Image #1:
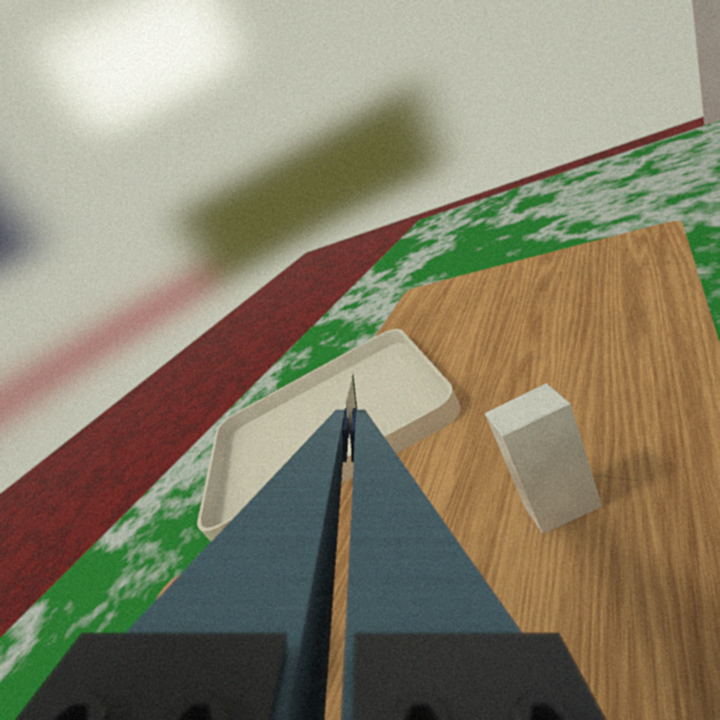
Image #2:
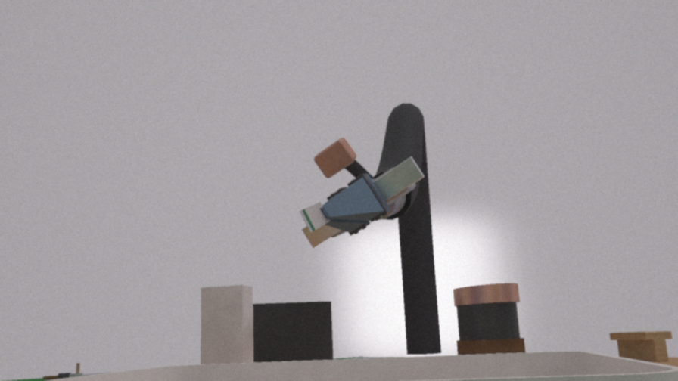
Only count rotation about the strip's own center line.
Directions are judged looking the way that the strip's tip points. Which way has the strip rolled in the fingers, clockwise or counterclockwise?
Counterclockwise
